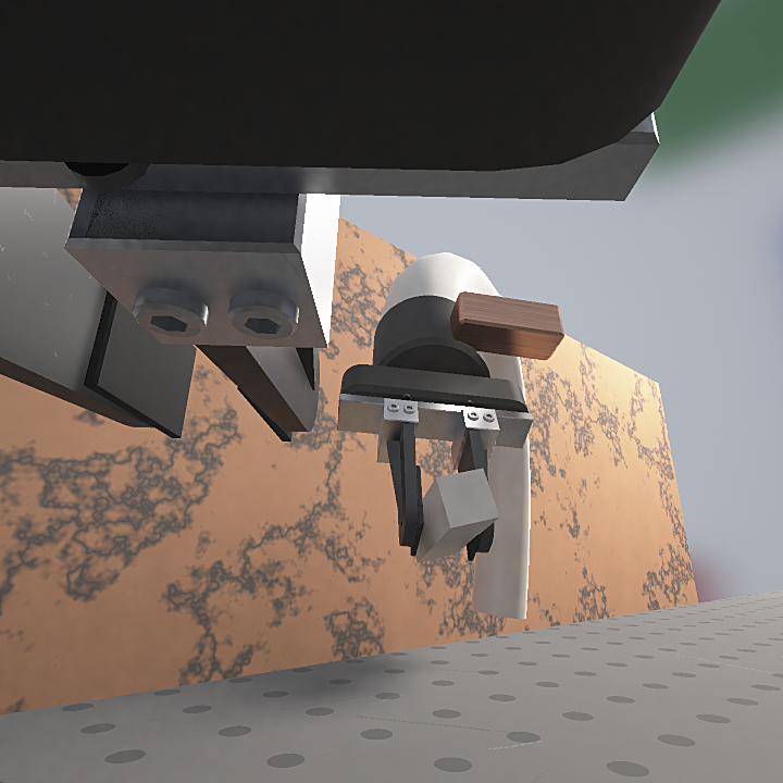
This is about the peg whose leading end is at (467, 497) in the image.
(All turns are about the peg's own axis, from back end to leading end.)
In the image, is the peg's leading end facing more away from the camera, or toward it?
Toward
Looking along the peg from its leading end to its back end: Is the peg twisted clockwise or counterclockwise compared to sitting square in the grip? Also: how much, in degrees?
Counterclockwise, 17 degrees
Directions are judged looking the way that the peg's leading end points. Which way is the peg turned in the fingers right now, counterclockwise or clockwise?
Clockwise
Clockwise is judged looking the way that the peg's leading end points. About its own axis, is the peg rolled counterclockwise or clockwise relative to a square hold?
Clockwise
